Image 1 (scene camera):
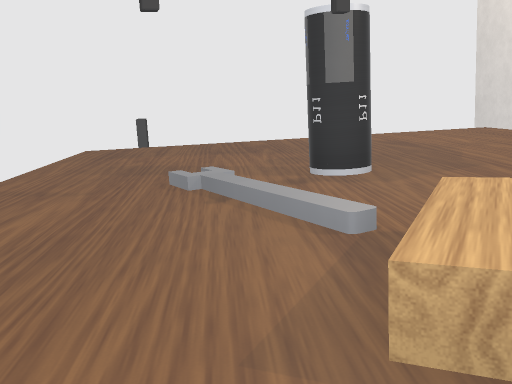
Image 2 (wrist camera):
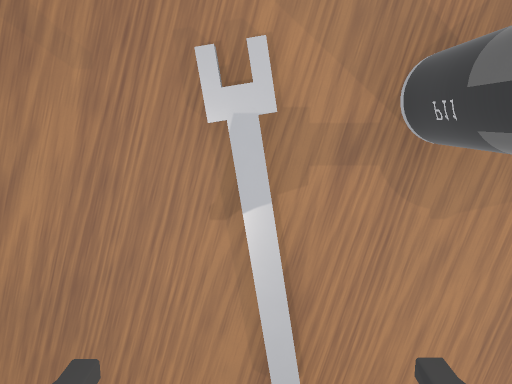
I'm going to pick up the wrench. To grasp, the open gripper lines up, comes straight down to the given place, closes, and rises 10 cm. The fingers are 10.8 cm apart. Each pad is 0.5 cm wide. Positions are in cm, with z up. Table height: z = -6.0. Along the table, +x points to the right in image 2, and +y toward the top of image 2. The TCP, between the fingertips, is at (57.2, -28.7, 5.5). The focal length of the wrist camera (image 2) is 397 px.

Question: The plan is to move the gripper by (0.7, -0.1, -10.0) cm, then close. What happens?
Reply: The fingers miss it, and close on air.

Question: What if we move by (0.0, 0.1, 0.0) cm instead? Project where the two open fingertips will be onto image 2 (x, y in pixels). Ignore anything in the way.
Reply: (100, 364) and (414, 363)

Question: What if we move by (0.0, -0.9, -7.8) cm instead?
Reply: (157, 293) and (356, 292)

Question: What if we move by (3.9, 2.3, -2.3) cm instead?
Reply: (218, 279) and (493, 278)

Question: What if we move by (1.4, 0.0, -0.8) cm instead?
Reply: (147, 355) and (445, 354)

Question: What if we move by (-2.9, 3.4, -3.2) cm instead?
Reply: (52, 246) and (318, 244)
